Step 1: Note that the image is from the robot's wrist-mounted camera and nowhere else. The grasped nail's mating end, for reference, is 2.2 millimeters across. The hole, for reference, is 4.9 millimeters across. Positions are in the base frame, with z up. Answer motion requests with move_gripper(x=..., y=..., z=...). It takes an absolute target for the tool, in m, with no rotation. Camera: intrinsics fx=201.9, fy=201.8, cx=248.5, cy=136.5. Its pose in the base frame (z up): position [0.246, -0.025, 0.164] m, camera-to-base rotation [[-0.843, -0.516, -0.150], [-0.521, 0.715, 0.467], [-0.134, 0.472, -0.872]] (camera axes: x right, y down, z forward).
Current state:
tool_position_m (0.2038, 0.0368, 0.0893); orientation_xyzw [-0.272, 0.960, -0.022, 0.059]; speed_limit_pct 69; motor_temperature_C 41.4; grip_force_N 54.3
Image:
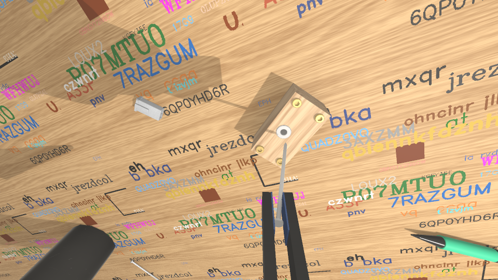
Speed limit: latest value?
69%

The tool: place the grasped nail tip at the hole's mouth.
move_gripper(x=0.2073, y=0.0342, z=0.0812)
